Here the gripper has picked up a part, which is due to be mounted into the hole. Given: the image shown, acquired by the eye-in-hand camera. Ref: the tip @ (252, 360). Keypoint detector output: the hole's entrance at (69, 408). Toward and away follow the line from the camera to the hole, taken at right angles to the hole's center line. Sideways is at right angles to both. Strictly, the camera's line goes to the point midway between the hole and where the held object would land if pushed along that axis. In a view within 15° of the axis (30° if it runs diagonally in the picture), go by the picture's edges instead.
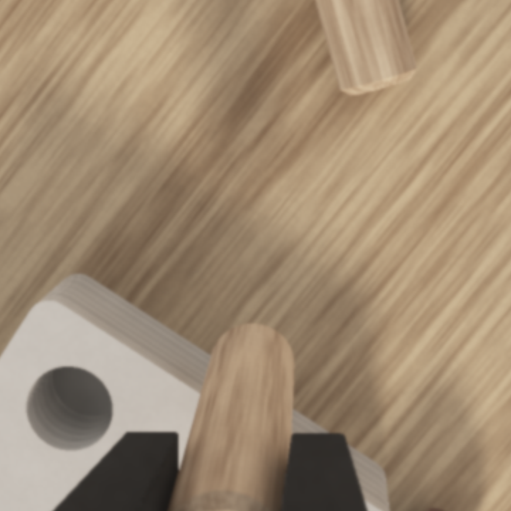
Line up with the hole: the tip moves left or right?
left
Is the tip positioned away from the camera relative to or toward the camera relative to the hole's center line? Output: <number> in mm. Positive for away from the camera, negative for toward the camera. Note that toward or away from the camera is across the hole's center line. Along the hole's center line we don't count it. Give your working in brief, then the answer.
Tip at (252, 360), hole at (69, 408)
Gap along the axis ≈ 0.3 mm
Pushed straight in, it lands at (253, 360)
Its miss has a component of 125.4 px toward the camera
Scale that way ≈ 7.33 px/mm
Offset = 125.4 / 7.33 = 17.1 mm
Answer: -17.1
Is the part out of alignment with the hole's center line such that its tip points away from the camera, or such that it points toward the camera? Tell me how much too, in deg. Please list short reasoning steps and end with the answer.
If it were straight, the part would be seen about 19° from end-on
It's seen about 21° from end-on
Its back end leans 21 - 19 = 2° away from the camera, so its tip points toward the camera
Answer: 2 degrees toward
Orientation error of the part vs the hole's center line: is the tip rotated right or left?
left
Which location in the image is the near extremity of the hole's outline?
(88, 370)
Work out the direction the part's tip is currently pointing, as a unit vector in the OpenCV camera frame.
[0.00, -0.14, 0.99]
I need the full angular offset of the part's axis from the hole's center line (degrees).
3
